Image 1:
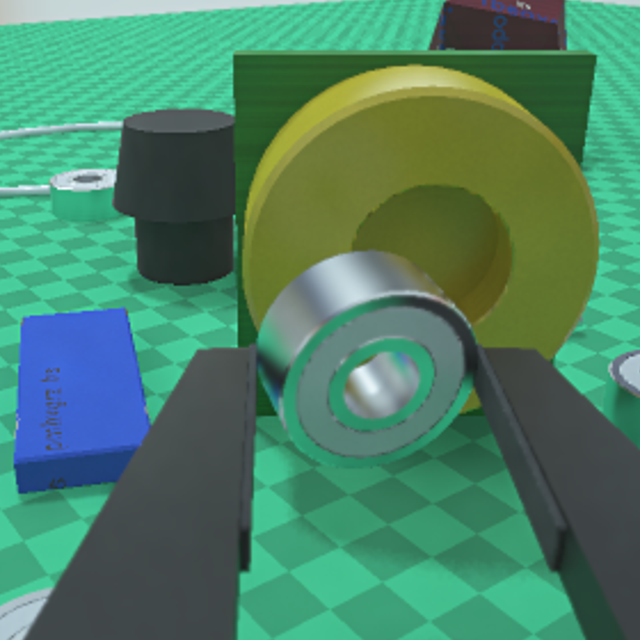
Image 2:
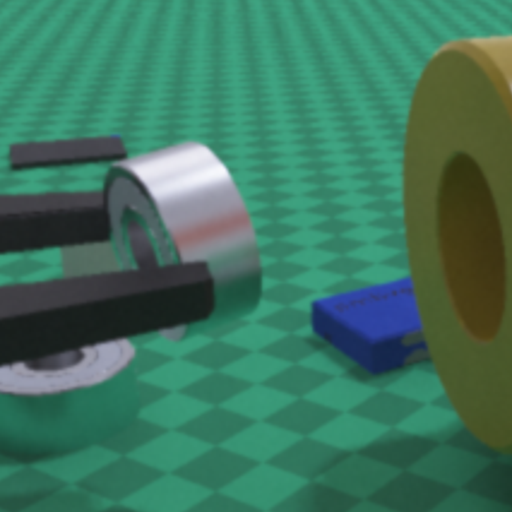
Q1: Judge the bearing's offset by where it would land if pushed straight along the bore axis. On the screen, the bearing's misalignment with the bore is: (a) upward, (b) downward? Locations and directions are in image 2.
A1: (a) upward
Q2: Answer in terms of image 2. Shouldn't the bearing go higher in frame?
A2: No
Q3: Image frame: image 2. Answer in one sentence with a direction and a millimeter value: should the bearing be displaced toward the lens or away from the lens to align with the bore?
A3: It should be displaced 13.6 mm toward the lens.
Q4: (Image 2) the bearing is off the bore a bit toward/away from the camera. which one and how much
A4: away, 13.6 mm
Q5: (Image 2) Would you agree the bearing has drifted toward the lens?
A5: No
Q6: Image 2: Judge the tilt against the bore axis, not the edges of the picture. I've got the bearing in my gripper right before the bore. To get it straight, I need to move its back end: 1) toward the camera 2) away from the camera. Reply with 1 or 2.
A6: 2
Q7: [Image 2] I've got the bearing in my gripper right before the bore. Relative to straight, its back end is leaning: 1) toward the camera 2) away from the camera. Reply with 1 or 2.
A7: 1
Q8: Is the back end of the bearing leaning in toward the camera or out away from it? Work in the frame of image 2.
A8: toward
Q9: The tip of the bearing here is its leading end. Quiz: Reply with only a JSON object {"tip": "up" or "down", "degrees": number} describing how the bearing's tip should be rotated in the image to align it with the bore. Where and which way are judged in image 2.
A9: {"tip": "down", "degrees": 12}
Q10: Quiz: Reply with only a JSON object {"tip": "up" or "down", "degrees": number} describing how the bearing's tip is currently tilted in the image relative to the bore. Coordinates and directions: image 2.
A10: {"tip": "up", "degrees": 12}
